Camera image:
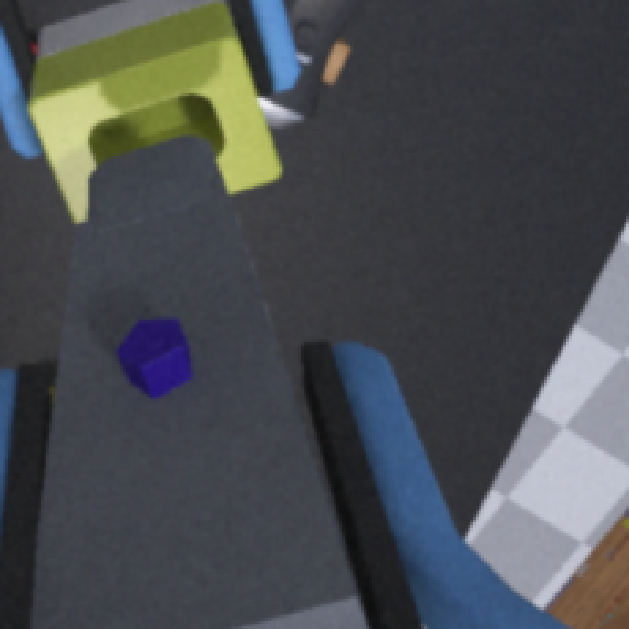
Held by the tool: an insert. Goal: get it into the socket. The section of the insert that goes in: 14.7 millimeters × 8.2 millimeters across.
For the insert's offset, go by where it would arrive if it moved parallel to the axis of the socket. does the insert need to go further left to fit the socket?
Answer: no
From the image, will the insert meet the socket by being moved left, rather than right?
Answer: No
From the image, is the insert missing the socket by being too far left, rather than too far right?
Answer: Yes
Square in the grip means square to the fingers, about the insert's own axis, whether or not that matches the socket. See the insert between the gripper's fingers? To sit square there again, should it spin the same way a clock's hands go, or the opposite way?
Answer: It should spin the same way as a clock's hands, by 14°.
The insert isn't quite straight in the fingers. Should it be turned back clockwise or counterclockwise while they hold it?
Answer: It should be turned back clockwise, 14 degrees.
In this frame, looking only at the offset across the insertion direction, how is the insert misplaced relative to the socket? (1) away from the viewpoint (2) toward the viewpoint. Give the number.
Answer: 2
